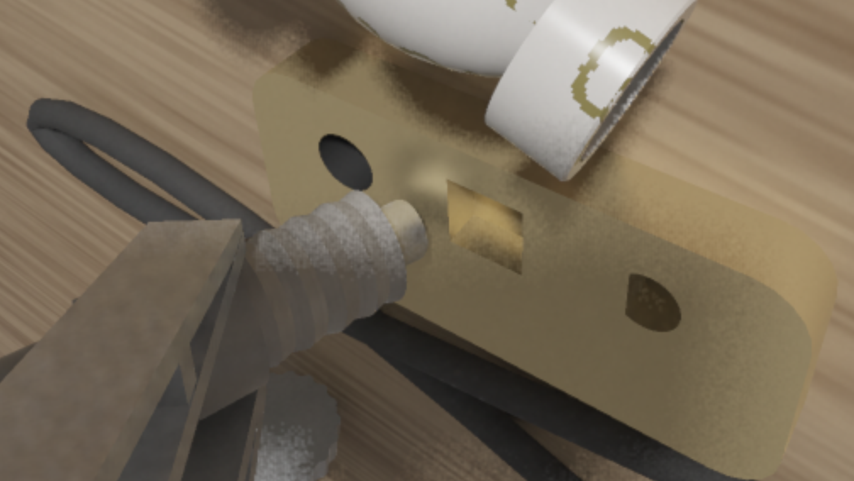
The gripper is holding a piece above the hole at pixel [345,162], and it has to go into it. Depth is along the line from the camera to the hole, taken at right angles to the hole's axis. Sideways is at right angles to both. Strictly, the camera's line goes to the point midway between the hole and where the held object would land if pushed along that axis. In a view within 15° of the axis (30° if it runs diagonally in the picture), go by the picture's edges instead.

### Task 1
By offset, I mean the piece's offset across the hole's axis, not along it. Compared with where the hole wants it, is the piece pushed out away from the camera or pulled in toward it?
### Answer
Pulled in
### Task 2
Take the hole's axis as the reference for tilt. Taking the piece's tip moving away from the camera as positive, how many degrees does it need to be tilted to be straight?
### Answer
6.9°
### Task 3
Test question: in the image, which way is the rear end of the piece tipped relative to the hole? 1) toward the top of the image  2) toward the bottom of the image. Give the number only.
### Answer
1
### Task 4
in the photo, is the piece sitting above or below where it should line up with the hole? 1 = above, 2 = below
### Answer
2
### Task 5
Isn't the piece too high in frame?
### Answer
No
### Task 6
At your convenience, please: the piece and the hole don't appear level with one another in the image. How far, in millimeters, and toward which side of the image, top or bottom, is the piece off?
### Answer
Toward the bottom, 13.0 mm
